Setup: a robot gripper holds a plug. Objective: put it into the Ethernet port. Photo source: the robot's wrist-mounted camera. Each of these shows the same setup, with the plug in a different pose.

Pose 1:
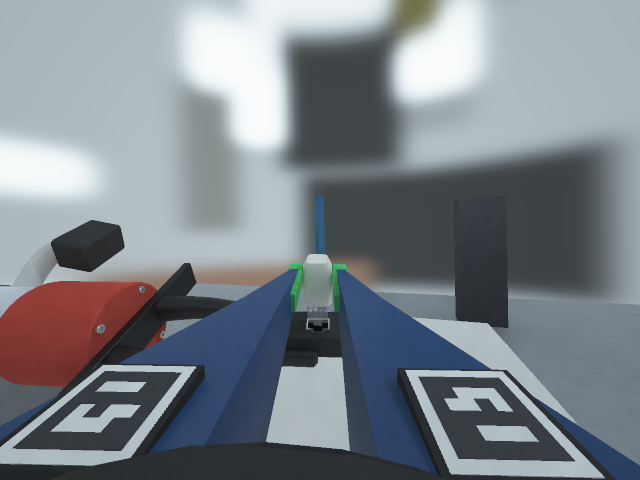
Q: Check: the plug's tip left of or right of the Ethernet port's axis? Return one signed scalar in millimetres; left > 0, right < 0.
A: 0.0
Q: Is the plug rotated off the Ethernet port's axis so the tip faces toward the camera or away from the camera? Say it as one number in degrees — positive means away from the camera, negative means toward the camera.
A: 0
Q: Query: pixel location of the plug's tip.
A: (318,318)

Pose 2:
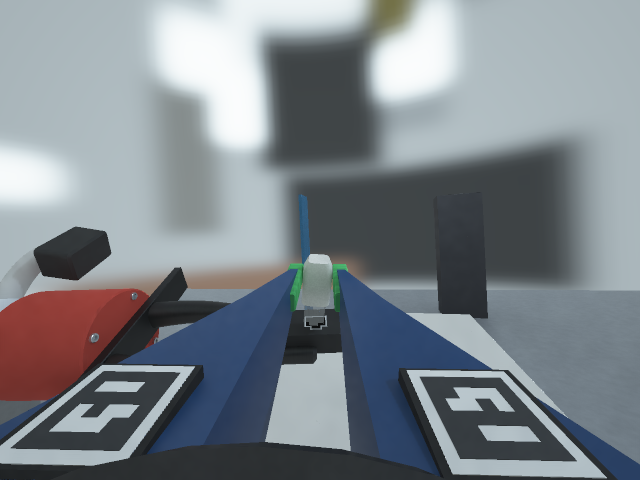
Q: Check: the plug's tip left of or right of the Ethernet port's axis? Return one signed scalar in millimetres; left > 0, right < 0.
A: +1.1
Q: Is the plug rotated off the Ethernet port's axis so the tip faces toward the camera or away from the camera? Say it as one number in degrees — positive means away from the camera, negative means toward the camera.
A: 0
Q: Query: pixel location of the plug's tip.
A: (313,318)

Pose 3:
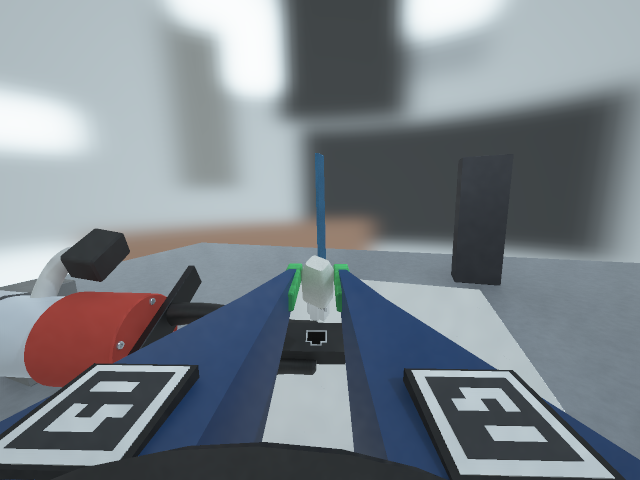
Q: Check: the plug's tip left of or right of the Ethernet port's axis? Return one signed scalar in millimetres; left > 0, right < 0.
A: -1.5
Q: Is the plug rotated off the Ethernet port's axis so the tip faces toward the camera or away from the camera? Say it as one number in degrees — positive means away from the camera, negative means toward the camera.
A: 0
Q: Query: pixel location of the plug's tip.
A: (318,313)

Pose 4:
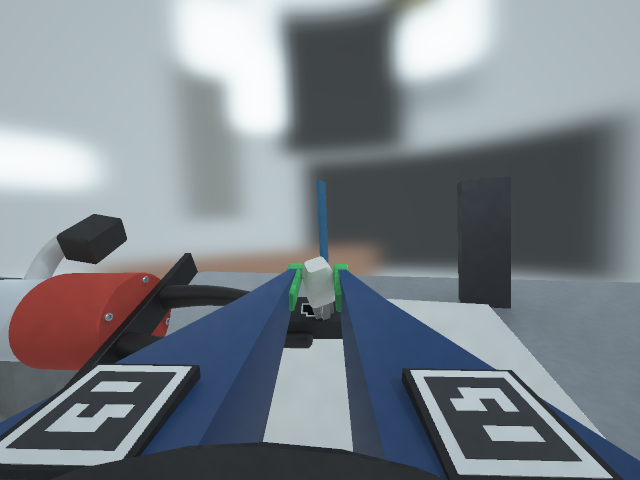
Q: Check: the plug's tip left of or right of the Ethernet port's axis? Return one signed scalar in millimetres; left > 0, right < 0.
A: -6.9
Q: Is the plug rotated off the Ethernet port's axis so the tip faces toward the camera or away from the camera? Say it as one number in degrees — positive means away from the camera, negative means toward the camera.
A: +9
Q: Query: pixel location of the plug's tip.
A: (323,312)

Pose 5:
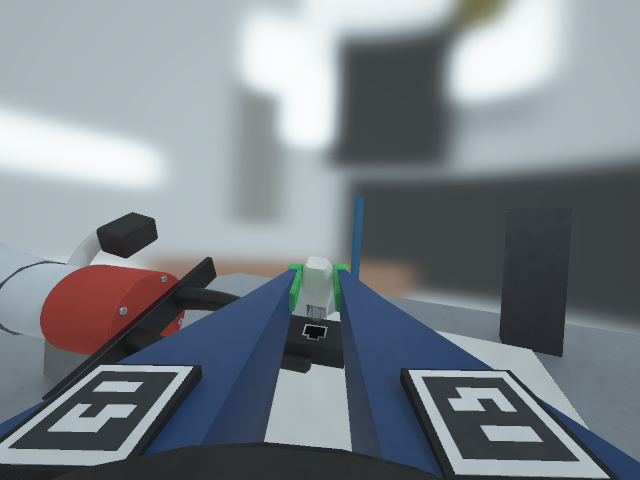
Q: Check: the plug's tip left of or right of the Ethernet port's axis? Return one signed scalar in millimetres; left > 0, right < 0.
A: -1.9
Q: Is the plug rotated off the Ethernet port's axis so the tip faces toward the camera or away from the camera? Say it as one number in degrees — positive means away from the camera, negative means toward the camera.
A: +9
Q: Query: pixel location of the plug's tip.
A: (317,314)

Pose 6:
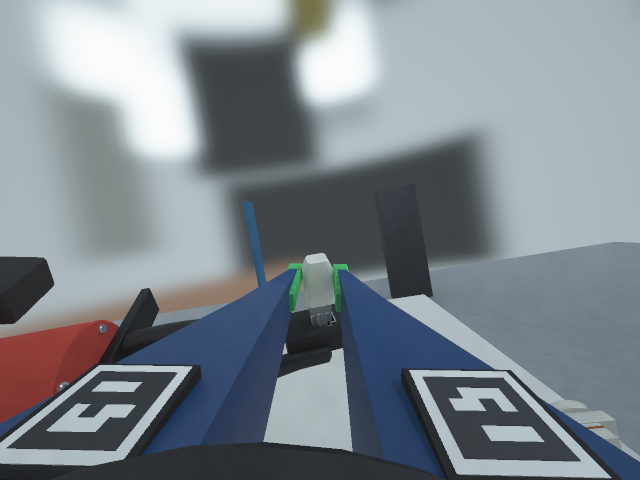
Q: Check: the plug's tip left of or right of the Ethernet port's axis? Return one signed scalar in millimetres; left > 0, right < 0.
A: +1.3
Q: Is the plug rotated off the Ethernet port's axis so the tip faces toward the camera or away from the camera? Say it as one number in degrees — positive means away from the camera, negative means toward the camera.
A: -1
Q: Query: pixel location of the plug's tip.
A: (320,319)

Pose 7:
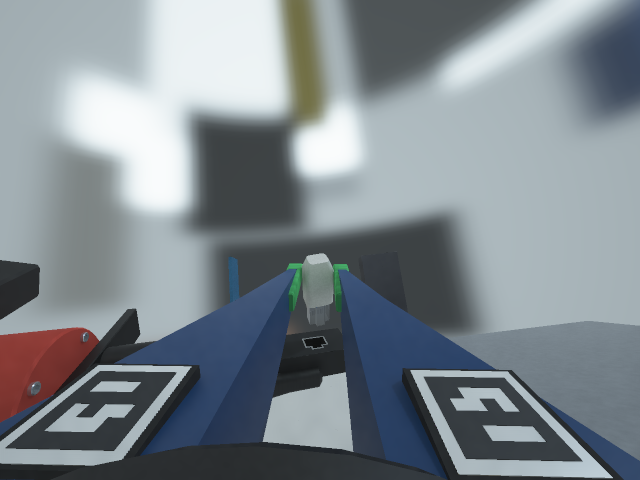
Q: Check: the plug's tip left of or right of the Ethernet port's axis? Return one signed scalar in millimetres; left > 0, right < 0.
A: -1.0
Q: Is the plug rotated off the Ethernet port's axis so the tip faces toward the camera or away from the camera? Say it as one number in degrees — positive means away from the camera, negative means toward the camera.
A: +15
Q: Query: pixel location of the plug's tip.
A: (318,318)

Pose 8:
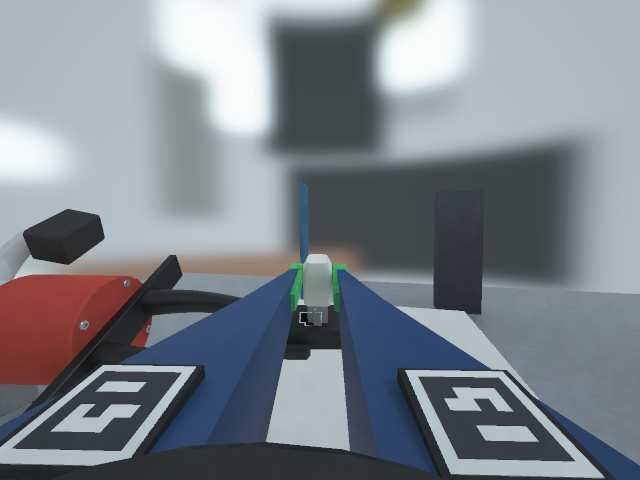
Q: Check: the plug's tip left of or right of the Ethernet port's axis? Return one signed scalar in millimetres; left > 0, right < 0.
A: -4.4
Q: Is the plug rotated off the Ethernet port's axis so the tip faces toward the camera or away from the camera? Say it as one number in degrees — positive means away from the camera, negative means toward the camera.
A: -2
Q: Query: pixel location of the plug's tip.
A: (318,318)
